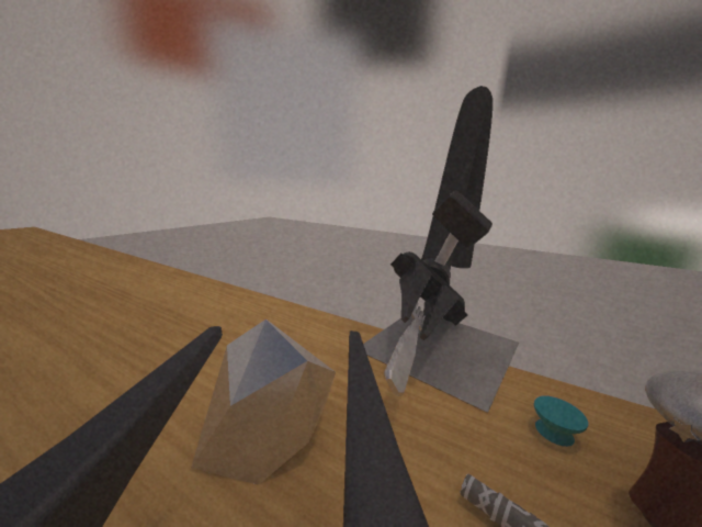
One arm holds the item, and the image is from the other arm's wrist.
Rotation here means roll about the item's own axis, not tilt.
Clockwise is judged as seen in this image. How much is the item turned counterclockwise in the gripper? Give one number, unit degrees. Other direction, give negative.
-17
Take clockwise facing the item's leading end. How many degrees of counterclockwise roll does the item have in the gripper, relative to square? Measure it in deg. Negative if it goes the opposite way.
-17
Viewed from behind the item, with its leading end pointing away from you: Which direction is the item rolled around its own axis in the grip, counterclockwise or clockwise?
Counterclockwise
